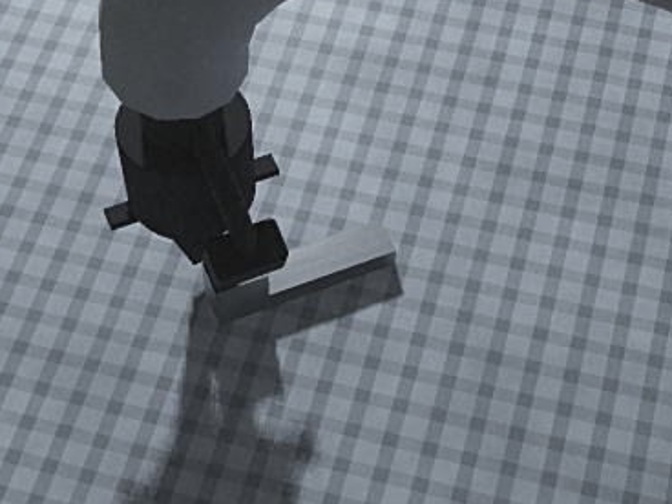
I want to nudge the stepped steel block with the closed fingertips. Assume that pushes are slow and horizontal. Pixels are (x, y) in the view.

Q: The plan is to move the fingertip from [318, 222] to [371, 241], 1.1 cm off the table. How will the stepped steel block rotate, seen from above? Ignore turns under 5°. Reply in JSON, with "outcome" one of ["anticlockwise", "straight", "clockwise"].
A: {"outcome": "clockwise"}
